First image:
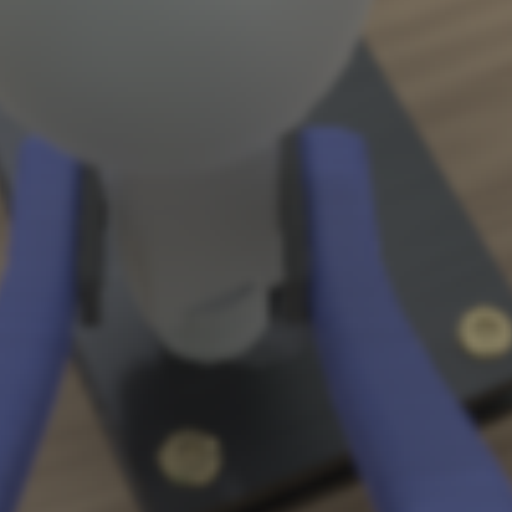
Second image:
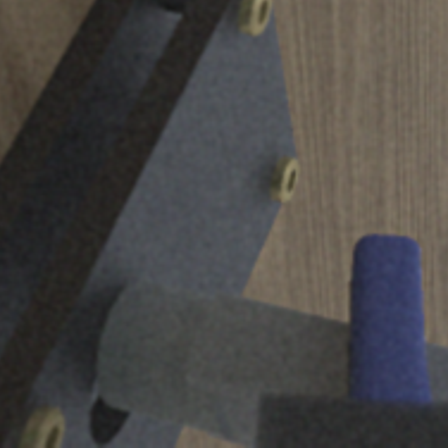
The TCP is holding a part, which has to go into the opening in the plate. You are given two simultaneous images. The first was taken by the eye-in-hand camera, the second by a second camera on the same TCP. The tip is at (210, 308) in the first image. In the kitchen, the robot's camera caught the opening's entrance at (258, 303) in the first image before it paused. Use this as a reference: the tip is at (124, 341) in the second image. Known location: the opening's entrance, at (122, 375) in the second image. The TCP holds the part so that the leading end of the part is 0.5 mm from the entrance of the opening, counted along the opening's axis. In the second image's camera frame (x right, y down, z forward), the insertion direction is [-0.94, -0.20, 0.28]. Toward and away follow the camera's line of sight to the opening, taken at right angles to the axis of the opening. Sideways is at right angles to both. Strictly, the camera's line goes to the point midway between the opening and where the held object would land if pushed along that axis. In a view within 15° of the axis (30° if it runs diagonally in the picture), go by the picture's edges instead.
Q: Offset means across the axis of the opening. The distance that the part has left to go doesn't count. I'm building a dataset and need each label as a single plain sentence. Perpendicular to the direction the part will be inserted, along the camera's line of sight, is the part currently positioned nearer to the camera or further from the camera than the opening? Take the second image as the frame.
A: It is positioned nearer to the camera.
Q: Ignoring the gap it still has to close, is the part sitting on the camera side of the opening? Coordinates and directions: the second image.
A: Yes
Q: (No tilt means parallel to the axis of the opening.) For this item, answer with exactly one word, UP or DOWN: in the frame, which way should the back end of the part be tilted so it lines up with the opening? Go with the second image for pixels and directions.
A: DOWN
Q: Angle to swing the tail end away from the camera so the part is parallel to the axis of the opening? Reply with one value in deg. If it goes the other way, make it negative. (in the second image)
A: 3
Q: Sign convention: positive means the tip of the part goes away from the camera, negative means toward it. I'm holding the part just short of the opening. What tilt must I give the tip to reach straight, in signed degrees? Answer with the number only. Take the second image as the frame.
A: -3
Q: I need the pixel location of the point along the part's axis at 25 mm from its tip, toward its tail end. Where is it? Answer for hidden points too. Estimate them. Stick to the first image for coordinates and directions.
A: (194, 201)
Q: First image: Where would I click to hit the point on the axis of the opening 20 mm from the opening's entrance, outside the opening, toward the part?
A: (264, 218)
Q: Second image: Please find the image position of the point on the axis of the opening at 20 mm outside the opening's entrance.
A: (306, 433)
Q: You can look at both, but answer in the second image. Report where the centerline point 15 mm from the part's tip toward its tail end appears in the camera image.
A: (263, 377)
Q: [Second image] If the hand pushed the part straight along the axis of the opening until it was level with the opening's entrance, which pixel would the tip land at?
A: (119, 339)
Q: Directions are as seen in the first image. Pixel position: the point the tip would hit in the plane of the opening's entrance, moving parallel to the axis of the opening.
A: (210, 310)
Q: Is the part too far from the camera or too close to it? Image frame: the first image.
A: Too close to the camera, by 1.0 mm.
